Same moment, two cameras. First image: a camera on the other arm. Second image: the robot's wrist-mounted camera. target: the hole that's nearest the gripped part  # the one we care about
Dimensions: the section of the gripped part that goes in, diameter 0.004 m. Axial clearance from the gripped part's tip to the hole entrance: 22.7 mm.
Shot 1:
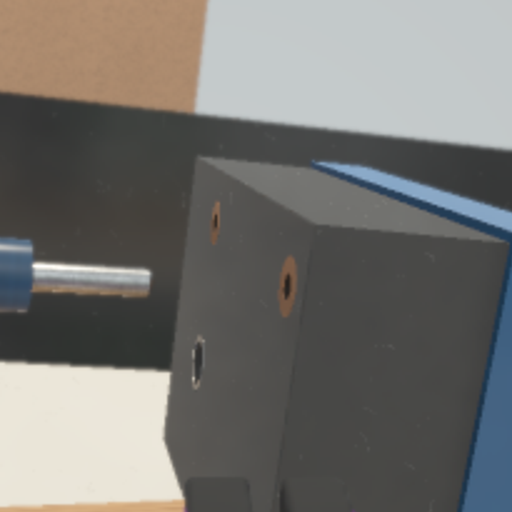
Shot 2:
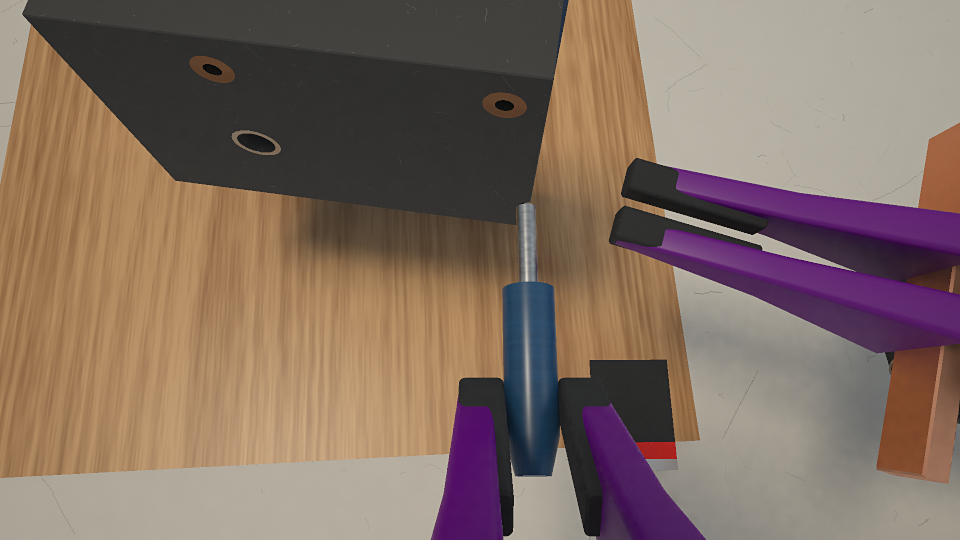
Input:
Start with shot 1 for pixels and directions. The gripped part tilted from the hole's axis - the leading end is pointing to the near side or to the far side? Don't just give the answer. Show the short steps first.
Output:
If it were straight, the gripped part would be seen about 82° from end-on
It's seen about 75° from end-on
Its back end leans 82 - 75 = 7° to the near side, so its leading end points to the far side
So: Far side
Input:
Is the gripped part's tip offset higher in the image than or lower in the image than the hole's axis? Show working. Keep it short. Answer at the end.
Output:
Leading end at [150, 283], hole at [287, 286]
Gap along the axis ≈ 22.7 mm
Pushed straight in, it lands at [299, 295]
Its miss has a component of 8.1 px toward the bottom of the picture
Scale that way ≈ 6.5 px/mm
Offset = 8.1 / 6.5 = 1.2 mm
So: Lower
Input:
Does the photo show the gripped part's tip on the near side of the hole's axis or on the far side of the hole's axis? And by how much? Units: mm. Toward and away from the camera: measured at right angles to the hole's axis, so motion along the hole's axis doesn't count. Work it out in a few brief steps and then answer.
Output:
Shot 1: leading end at [150, 283], hole at [287, 286]
Shot 2: leading end at [525, 205], hole at [504, 105]
Let g be the gap along the axis, d the offset away from shot 1's camera, and s the offset downward in shot 1
s ≈ 1.2 mm
In shot 1 it looks 20.0 mm out along the axis: 0.96 g + 0.27 d = 20.0
In shot 2 it looks 7.2 mm across the axis (right is positive): -0.97 d + 0.24 s = 7.2
Solving: g = 22.8 mm, d = -7.1 mm
So: 7.1 mm to the near side
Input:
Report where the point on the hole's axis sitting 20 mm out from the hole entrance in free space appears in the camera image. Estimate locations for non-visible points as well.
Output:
[162, 275]
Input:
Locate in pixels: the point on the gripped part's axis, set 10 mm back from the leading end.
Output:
[83, 279]
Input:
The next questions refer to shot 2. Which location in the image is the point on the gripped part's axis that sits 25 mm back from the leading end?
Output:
[529, 324]
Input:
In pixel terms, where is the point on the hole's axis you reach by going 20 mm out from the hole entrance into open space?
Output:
[492, 189]
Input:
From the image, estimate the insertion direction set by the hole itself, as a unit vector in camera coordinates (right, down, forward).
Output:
[0.14, -0.94, 0.32]
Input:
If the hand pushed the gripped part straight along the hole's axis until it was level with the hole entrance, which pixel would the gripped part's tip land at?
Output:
[537, 109]
